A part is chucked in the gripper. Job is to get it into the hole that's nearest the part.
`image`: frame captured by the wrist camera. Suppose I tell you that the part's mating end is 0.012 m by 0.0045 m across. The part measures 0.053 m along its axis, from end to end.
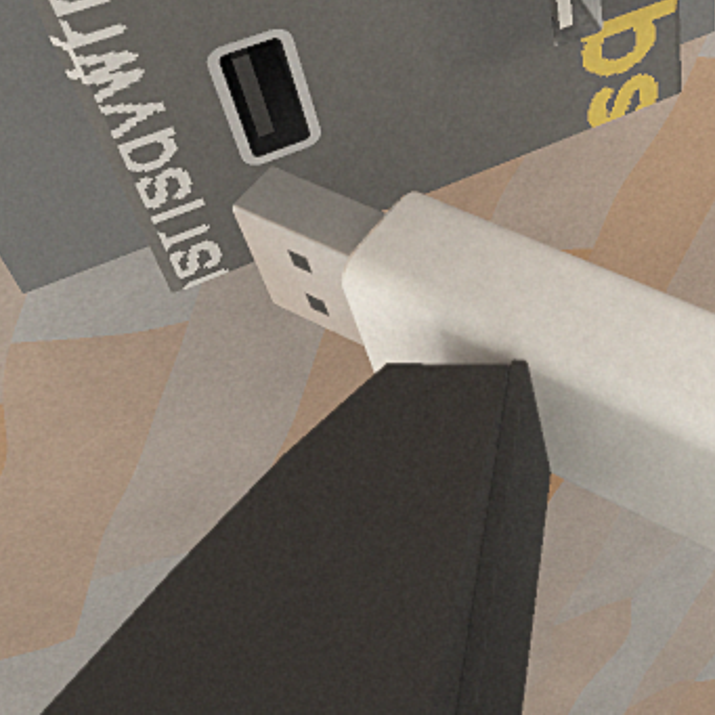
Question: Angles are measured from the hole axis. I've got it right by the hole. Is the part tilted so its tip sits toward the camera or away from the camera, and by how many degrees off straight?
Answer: Tip away from the camera, 2°
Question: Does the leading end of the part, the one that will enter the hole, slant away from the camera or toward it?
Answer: away
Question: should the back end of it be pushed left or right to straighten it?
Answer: left
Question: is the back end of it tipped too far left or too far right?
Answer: right
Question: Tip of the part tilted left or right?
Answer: Left
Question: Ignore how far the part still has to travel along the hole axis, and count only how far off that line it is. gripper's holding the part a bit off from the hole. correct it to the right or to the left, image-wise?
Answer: to the right
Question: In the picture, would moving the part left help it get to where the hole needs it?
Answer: No
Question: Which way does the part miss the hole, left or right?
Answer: left
